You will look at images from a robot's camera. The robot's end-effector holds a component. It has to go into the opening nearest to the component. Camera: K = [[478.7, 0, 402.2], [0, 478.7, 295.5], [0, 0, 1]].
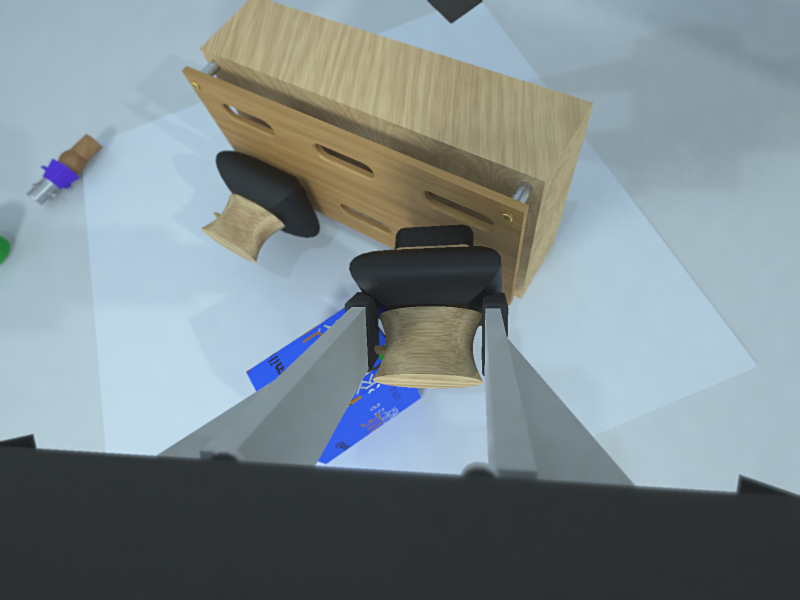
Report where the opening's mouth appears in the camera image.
x=457, y=211
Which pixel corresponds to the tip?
x=434, y=232
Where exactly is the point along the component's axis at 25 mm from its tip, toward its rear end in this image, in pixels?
x=431, y=290
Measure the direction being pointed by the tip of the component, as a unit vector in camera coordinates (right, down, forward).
[0.07, -0.90, 0.42]
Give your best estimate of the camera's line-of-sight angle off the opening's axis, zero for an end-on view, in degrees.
62
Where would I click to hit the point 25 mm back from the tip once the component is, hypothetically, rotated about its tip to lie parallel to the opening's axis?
x=399, y=283
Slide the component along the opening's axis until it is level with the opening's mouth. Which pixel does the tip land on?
x=445, y=215
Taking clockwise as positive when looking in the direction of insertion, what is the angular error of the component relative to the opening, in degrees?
-4°
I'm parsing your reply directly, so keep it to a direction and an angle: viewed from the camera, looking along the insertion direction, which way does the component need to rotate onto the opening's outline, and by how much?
clockwise 4°
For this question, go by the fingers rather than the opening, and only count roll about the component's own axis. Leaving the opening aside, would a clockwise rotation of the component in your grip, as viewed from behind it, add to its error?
No
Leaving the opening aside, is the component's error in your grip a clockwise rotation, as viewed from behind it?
No
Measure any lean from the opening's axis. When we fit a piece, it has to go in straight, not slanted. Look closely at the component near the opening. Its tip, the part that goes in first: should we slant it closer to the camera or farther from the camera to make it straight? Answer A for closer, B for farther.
A
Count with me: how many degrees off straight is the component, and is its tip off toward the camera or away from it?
12 degrees, away from the camera.
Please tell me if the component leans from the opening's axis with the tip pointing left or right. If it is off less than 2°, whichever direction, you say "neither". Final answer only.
left
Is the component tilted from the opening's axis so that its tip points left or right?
left
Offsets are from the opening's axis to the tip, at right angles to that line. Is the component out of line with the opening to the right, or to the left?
left
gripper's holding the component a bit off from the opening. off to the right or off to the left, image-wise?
to the left
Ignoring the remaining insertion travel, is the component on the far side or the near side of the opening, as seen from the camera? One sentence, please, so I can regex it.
It is on the far side.
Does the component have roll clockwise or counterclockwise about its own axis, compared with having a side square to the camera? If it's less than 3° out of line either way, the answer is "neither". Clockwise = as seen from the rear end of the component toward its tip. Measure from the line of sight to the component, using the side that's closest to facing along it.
counterclockwise
